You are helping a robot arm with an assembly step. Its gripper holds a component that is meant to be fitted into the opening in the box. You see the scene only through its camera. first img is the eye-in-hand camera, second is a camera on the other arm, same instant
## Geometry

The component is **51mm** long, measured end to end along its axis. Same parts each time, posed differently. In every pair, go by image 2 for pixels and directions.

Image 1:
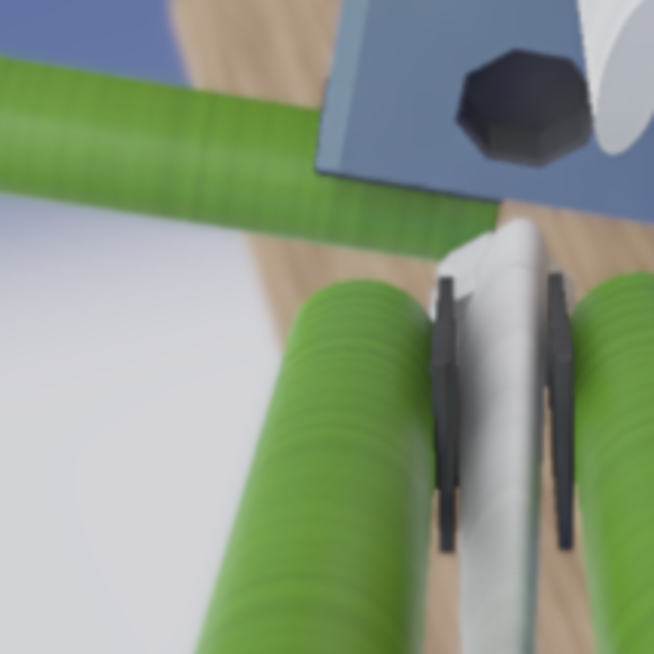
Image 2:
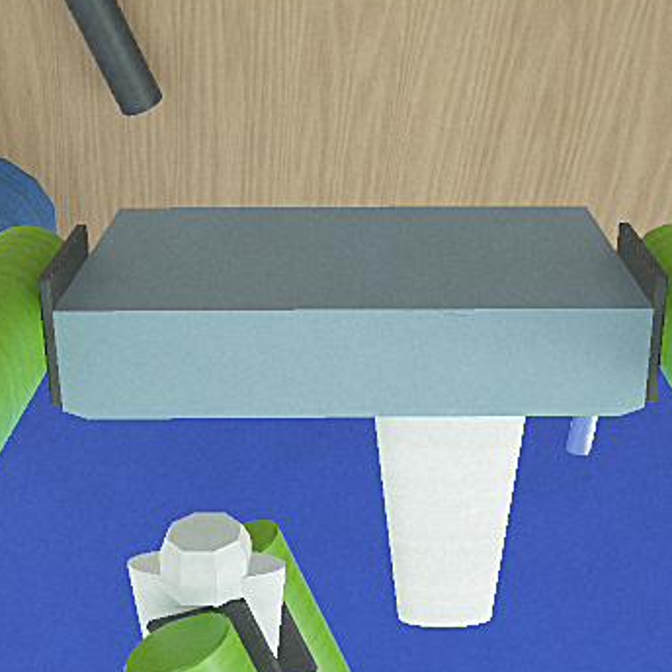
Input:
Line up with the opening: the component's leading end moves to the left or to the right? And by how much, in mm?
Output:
0.6 mm right
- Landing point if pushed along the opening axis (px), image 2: [194, 366]
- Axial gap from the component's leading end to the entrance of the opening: 27.4 mm

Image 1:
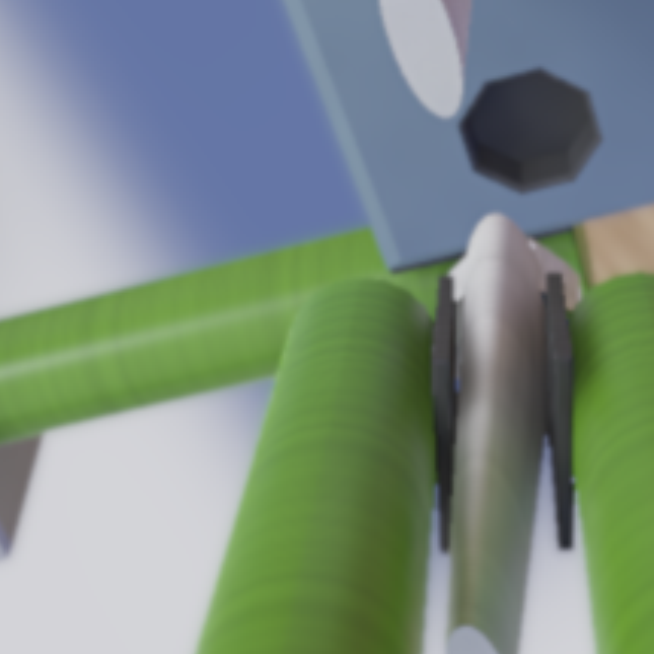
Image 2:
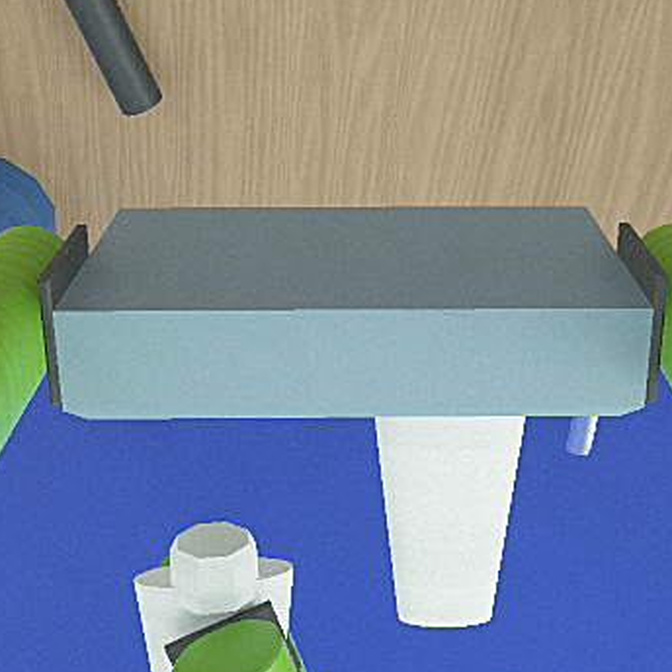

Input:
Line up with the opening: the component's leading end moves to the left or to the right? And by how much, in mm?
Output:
0.6 mm left
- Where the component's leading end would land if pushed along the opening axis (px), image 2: [203, 365]
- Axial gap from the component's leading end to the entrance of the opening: 29.0 mm

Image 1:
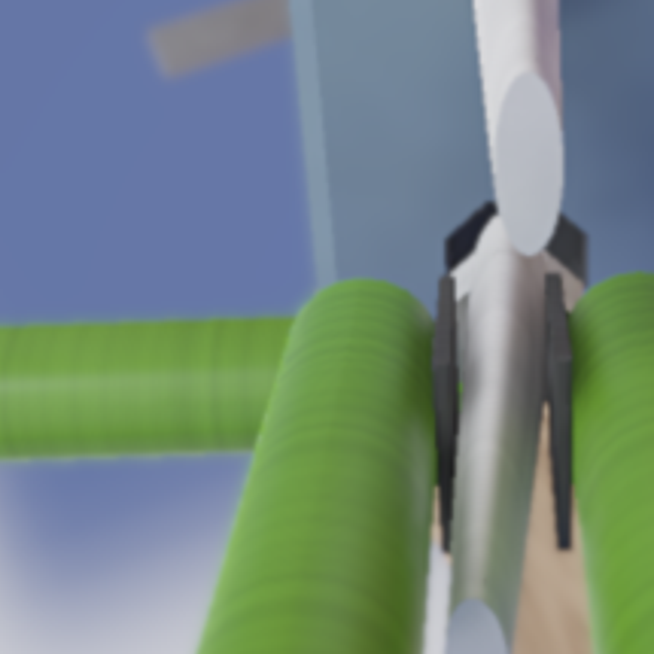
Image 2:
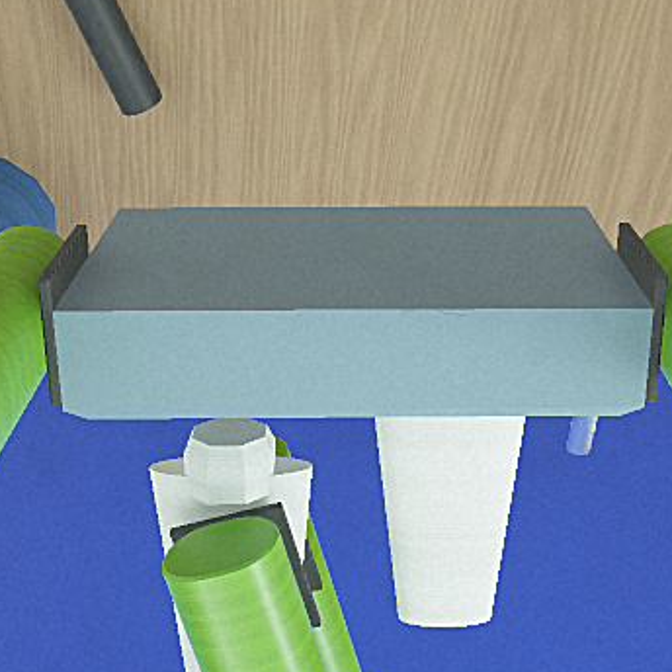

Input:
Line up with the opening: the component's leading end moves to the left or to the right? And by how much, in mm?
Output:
3.9 mm left
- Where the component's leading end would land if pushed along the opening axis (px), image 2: [226, 360]
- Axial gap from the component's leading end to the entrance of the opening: 11.4 mm
